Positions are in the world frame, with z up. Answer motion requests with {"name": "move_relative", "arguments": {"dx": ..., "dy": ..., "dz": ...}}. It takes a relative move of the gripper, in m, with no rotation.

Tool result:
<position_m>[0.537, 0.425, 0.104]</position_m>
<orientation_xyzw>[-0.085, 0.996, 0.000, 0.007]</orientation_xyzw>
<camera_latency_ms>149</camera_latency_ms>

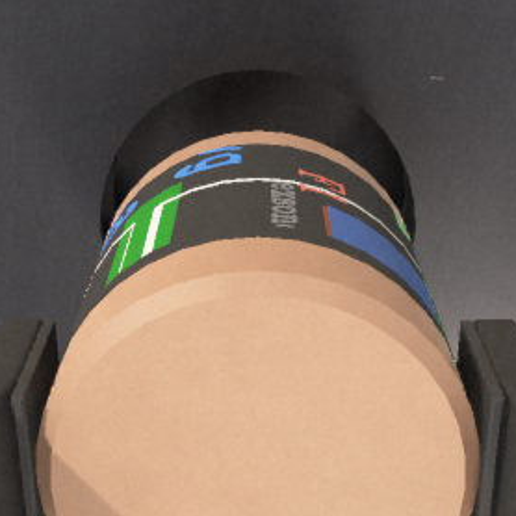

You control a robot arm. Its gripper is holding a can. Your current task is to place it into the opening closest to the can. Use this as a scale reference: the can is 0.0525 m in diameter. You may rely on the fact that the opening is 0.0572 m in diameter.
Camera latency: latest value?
149 ms
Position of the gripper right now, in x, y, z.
[0.537, 0.425, 0.104]
